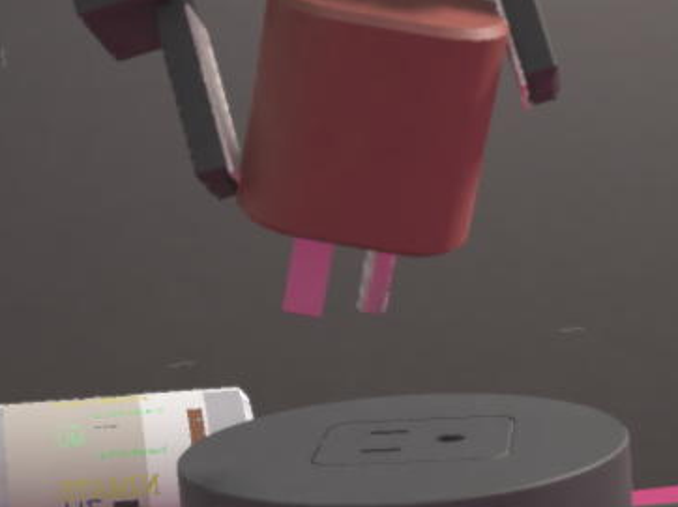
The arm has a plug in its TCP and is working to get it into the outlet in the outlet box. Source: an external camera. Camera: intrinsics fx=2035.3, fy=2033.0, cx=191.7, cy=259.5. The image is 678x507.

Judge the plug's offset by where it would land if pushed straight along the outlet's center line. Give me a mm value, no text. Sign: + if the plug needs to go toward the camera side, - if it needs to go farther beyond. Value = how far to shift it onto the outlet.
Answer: -7.3

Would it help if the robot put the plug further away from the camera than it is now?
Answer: Yes

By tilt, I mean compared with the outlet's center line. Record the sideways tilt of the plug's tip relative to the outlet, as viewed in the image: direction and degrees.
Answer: Left, 14°

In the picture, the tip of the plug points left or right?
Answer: left

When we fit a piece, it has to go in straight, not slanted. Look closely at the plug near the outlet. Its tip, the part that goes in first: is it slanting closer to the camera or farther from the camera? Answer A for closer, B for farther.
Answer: B

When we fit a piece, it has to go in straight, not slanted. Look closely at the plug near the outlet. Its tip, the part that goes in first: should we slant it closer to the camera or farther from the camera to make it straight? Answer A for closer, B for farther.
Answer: A

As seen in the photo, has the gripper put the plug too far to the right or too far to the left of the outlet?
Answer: It has put it too far to the left.

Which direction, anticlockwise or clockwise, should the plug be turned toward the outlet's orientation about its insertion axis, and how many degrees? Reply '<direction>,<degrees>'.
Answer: clockwise,4

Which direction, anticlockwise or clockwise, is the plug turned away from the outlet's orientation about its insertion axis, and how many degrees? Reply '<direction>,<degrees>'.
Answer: anticlockwise,4

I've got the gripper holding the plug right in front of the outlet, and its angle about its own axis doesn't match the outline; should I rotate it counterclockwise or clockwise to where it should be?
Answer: Rotate it 4° clockwise.
